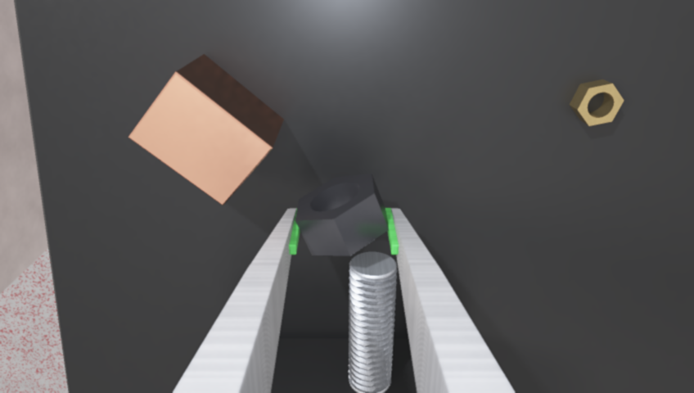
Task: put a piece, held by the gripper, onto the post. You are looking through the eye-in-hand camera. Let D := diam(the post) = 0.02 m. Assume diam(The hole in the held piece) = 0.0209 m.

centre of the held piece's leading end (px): (349, 231)
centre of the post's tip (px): (373, 263)
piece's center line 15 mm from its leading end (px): (336, 200)
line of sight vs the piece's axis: 62°
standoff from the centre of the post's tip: 1.23 cm
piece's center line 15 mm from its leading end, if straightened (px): (350, 198)
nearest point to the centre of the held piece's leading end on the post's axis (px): (374, 237)
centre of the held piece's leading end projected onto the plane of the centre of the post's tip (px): (349, 257)
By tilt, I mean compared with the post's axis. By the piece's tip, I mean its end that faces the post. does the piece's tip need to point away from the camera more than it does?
no
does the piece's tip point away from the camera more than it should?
yes
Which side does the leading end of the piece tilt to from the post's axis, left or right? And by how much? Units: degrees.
right, 21°
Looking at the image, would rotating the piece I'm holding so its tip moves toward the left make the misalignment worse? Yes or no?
No
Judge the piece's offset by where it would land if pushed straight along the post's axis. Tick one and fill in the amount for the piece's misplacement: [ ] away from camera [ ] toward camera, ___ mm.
Away from camera, 4.2 mm
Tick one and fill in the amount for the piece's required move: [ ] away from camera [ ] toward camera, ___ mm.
Toward camera, 4.2 mm
